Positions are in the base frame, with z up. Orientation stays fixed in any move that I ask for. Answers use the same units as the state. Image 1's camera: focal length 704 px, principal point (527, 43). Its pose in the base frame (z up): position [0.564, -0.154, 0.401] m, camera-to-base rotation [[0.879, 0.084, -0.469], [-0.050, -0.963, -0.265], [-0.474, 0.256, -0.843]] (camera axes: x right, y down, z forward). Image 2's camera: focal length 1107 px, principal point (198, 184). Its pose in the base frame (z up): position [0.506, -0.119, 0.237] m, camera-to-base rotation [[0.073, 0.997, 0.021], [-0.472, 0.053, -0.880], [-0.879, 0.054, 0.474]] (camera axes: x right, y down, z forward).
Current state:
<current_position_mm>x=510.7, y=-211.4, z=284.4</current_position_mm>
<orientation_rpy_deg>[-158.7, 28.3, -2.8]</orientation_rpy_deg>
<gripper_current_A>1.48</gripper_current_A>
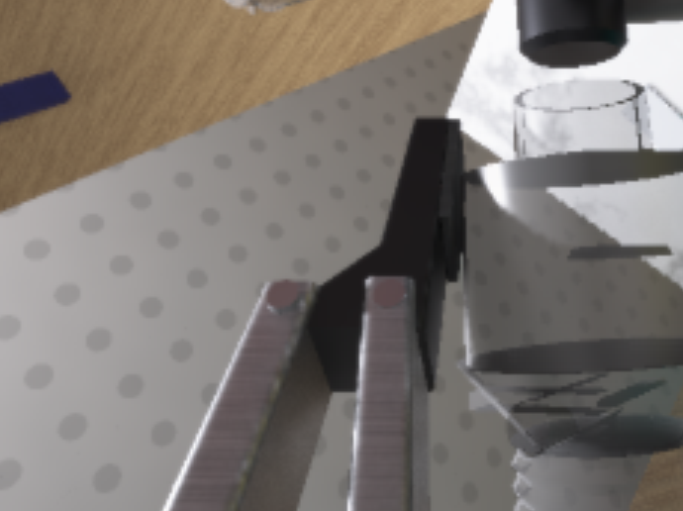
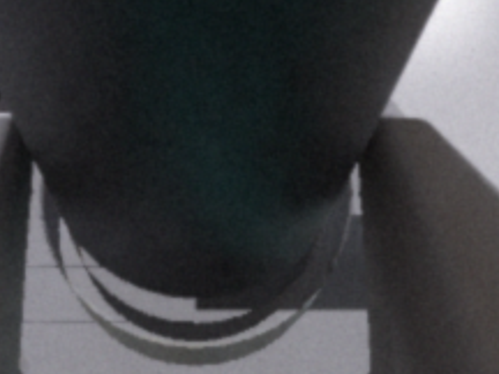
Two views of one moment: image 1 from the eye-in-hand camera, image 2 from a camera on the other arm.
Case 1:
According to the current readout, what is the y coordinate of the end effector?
-211.4
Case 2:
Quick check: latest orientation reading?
[-158.7, 28.3, -2.8]
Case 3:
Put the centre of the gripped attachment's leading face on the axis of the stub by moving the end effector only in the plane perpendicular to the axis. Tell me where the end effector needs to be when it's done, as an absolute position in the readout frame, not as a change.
x=510.6, y=-211.4, z=284.4
